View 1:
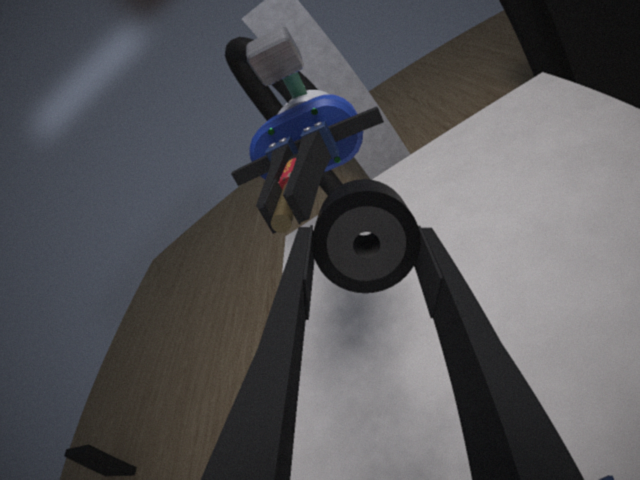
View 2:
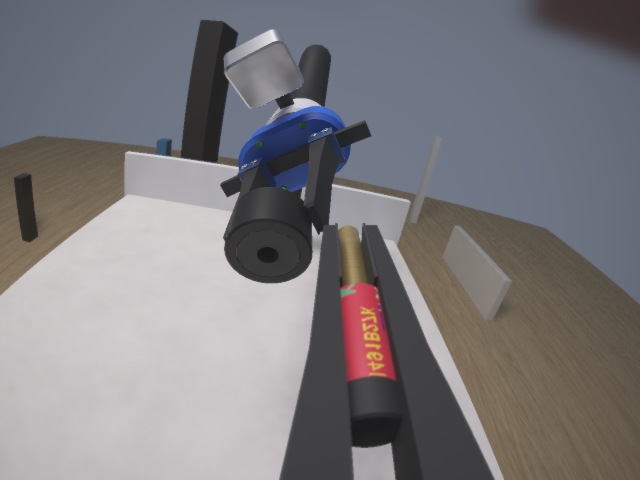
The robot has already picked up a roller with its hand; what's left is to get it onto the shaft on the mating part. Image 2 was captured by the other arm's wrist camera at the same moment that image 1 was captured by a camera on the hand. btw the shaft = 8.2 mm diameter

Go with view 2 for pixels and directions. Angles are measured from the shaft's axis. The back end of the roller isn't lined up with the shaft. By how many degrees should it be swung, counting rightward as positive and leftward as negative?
+3°
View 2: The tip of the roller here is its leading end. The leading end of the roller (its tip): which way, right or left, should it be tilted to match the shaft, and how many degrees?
Left, 3°
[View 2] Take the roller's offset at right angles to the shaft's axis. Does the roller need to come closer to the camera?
Yes.
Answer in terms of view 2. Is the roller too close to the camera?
No.
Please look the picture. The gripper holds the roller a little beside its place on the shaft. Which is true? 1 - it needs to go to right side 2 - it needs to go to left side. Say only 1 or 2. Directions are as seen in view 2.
1
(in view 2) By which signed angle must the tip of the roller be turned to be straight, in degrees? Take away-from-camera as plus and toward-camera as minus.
-10°
